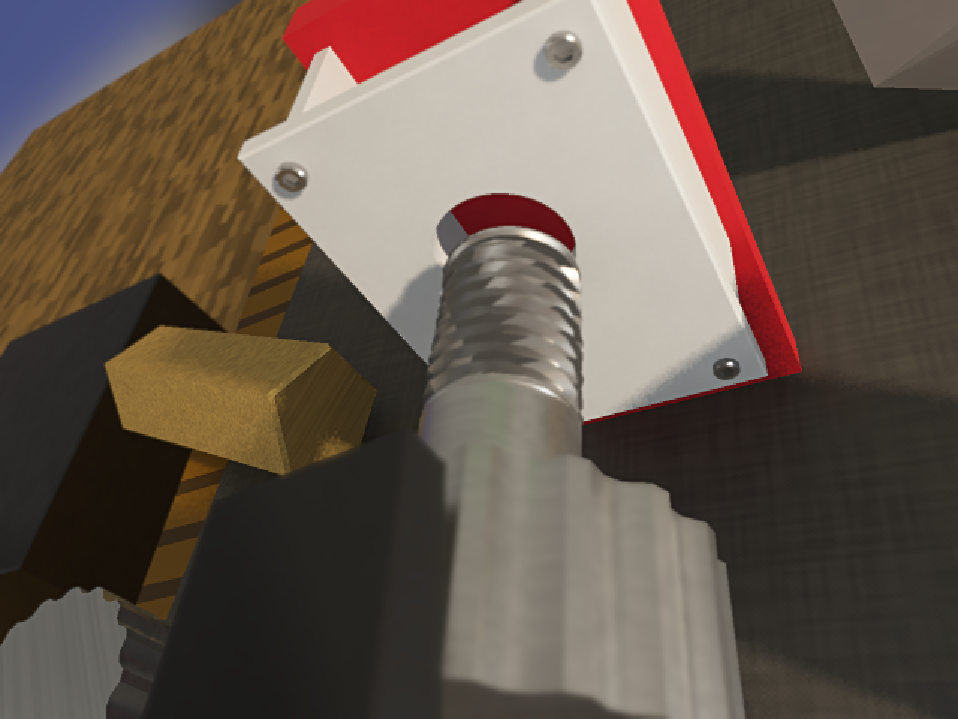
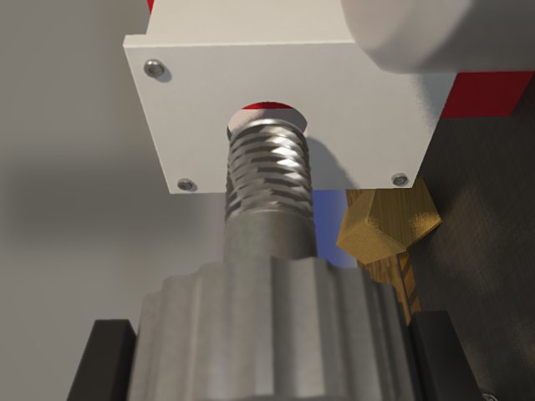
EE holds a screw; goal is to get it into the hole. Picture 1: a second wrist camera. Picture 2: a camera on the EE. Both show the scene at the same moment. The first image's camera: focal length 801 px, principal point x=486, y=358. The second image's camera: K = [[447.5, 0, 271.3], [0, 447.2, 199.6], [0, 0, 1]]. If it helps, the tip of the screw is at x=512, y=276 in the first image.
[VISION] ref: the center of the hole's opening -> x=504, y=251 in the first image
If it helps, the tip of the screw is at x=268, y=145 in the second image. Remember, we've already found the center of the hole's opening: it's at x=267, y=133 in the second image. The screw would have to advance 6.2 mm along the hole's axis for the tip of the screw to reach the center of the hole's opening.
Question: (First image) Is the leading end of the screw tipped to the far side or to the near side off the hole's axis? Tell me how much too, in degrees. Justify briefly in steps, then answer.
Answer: Leading end at x=512, y=276
50 mm back along its center line: x=485, y=618
If it were straight, that would be at x=480, y=620
The difference has a component of 1.9 px to the near side
At about 3.86 px/mm, that's 1.9 / 3.86 = 0.5 mm
Its tail end leans asin(0.5 / 50) = 1° that way, so its leading end points to the far side
So: far side, 1 degree

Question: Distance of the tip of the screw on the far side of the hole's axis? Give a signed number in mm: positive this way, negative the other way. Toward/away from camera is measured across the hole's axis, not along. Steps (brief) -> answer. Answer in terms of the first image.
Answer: The first image: leading end at x=512, y=276, hole at x=504, y=251
The second image: leading end at x=268, y=145, hole at x=267, y=133
Let g be the gap along the axis, d the offset away from the first image's camera, and s the offset to the right in the first image
s ≈ 1.6 mm
In the first image it looks 3.4 mm out along the axis: 0.68 g + 0.74 d - 0.01 s = 3.4
In the second image it looks 0.0 mm across the axis (right is positive): 0.84 d + 0.54 s = 0.0
Solving: g = 6.1 mm, d = -1.0 mm
So: -1.0
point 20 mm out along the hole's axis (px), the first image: x=493, y=354
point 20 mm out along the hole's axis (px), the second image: x=269, y=194
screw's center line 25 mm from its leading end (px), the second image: x=269, y=229
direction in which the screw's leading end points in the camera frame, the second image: [-0.02, -0.80, 0.60]
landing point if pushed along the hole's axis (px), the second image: x=267, y=127
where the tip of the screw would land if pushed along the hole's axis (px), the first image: x=515, y=246
